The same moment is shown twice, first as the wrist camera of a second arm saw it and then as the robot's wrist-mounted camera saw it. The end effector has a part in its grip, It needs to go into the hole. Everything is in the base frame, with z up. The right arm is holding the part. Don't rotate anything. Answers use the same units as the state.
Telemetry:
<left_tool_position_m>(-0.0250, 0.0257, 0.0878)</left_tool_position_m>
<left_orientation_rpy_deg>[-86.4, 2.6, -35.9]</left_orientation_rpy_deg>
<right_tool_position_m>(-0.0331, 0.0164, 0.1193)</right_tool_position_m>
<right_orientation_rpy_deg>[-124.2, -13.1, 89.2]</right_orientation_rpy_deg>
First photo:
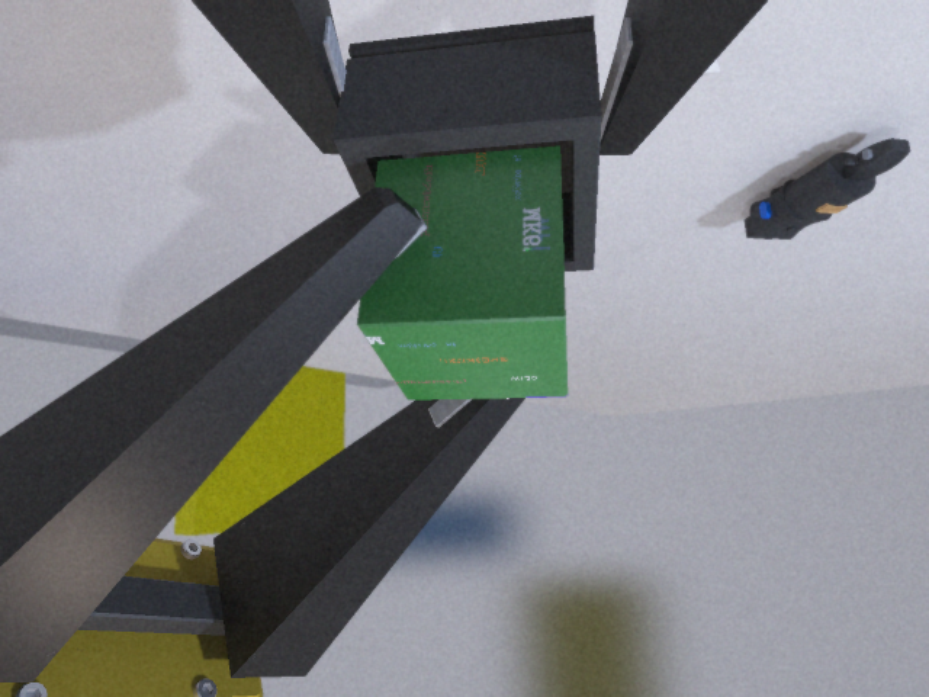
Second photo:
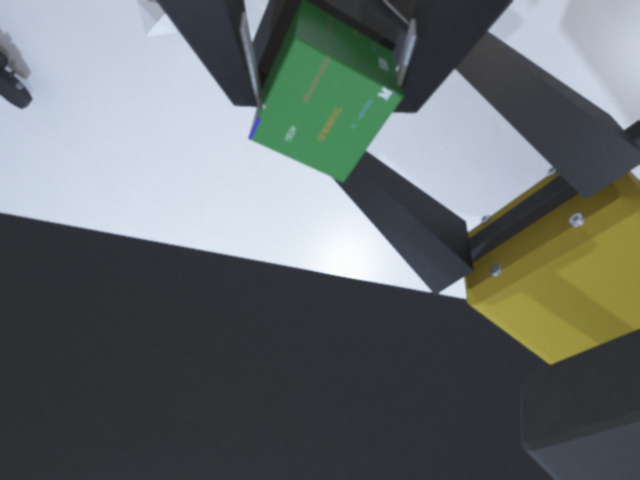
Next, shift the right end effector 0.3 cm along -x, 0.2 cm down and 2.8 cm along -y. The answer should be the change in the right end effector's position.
(-0.0030, -0.0280, -0.0020)
